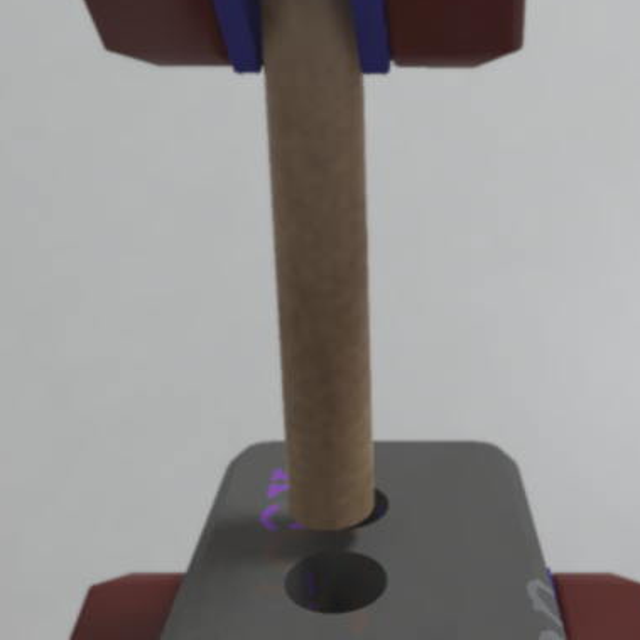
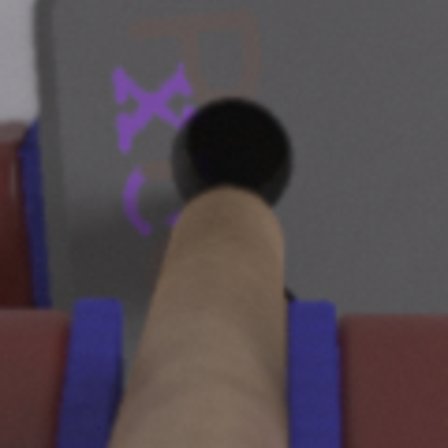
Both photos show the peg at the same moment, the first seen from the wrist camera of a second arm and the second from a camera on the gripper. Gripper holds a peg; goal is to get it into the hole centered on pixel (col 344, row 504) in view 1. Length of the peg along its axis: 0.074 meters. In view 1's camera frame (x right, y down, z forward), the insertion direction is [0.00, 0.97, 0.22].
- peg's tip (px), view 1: (331, 504)
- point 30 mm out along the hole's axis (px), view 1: (338, 107)
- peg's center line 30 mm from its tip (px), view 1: (314, 75)
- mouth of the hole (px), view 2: (232, 160)
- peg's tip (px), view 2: (227, 247)
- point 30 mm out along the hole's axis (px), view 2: (219, 209)
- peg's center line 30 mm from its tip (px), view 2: (207, 395)
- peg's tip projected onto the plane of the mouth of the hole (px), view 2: (227, 242)
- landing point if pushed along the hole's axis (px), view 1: (332, 536)
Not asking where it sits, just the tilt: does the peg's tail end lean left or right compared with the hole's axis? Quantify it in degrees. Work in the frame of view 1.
left, 1°
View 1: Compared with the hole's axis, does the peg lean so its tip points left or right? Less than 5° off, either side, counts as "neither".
neither
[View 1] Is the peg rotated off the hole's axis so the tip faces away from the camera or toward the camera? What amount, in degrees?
away, 4°
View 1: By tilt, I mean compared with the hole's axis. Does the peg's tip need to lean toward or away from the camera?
It needs to lean toward the camera.
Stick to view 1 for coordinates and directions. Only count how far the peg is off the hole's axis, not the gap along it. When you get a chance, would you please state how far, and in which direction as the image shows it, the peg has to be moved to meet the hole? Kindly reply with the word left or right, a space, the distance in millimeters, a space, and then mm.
right 1.0 mm
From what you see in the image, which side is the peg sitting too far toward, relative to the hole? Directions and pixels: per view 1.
The left
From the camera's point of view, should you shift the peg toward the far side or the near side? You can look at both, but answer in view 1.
The far side
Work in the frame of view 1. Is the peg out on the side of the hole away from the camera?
No
